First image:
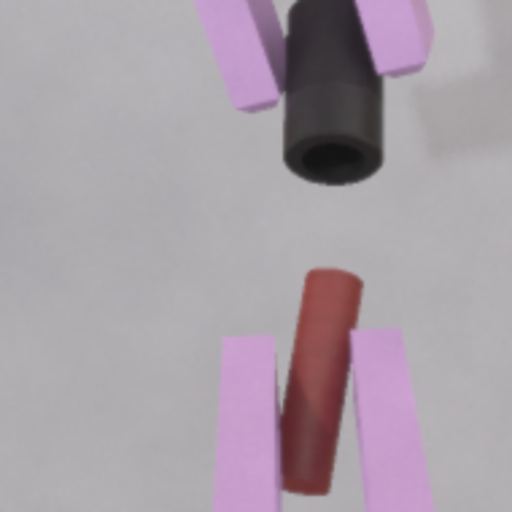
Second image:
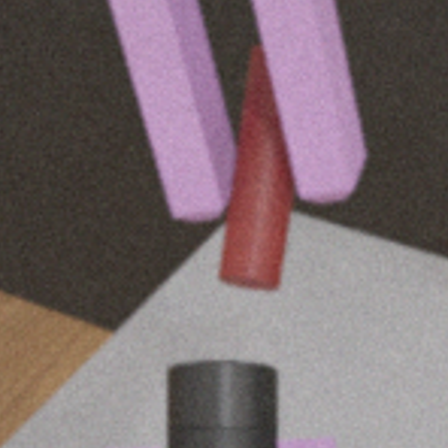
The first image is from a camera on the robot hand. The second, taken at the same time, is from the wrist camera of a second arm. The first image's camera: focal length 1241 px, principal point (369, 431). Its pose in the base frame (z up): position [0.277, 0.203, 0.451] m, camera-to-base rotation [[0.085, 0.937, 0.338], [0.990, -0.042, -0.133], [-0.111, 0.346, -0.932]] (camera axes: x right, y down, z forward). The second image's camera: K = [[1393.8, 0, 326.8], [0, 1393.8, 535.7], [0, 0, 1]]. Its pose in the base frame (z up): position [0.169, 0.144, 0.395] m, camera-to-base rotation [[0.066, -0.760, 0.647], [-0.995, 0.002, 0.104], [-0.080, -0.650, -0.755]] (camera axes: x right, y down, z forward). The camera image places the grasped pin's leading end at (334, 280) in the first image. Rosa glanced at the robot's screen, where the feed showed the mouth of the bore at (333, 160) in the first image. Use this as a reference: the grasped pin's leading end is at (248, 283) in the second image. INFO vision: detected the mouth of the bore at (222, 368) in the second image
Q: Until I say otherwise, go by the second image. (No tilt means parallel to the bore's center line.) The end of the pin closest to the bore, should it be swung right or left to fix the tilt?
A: It should be swung right.

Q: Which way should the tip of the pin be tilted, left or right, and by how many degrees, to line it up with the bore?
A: Right, 8 degrees
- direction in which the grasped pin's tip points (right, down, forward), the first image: [0.15, -0.95, 0.29]
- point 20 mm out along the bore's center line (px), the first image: (331, 288)
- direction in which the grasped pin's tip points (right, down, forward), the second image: [-0.15, 0.99, -0.02]

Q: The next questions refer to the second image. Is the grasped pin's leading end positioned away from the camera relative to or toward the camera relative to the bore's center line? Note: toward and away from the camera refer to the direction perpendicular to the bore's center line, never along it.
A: away

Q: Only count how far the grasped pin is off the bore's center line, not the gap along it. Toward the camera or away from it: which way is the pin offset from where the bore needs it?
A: Away
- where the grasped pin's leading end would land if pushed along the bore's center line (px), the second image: (248, 379)
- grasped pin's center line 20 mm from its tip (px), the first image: (312, 408)
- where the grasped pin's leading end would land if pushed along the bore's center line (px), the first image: (335, 201)
